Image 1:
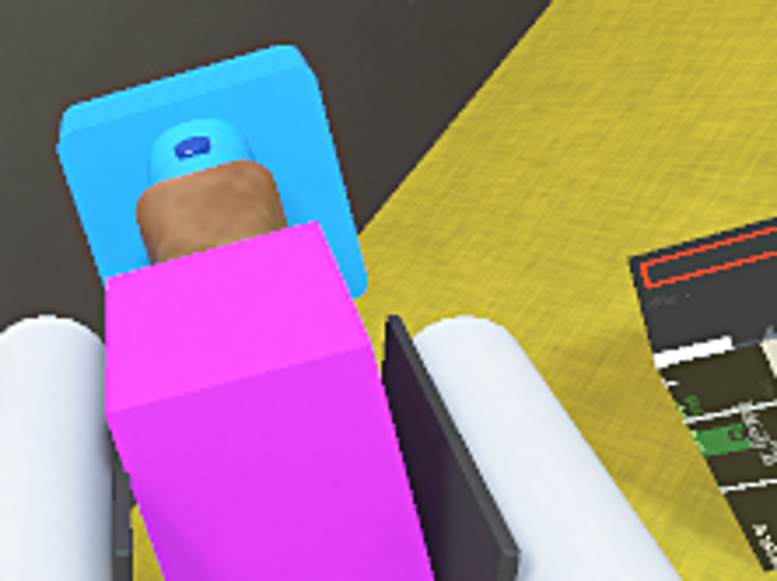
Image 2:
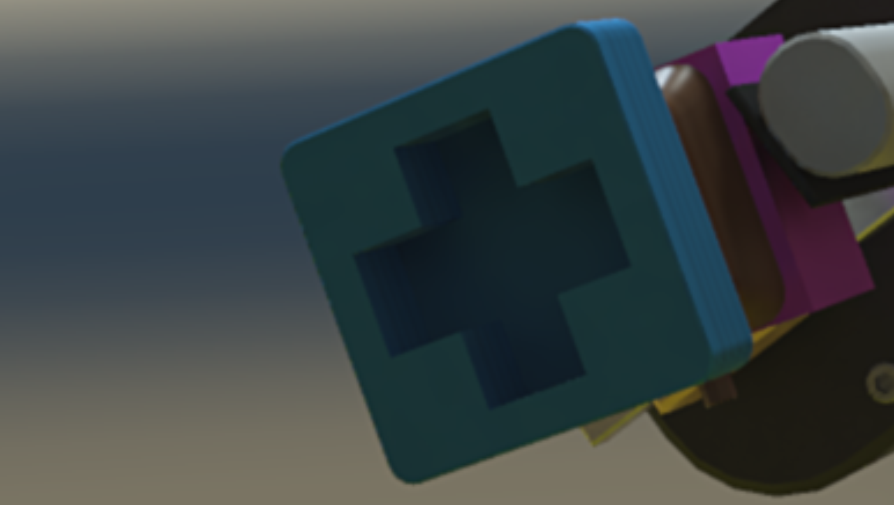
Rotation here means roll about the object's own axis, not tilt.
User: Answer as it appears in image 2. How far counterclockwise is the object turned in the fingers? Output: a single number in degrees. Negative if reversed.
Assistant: -17
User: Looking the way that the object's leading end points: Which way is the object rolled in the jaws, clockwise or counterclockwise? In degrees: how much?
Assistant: Counterclockwise, 17°
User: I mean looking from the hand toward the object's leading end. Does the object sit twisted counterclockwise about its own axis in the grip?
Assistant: Yes
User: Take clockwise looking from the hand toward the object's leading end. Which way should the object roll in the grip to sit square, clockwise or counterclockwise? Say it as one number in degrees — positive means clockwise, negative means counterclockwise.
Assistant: 17
